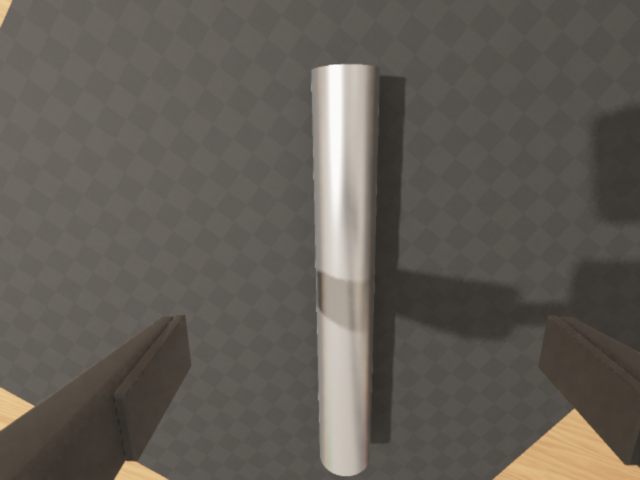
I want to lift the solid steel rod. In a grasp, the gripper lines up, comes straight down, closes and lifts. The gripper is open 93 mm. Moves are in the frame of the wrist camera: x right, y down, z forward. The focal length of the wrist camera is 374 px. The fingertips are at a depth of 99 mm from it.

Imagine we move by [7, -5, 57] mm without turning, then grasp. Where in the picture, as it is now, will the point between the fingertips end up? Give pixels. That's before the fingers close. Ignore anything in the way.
[364, 292]

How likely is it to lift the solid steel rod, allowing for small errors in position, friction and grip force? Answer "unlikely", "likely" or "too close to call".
too close to call
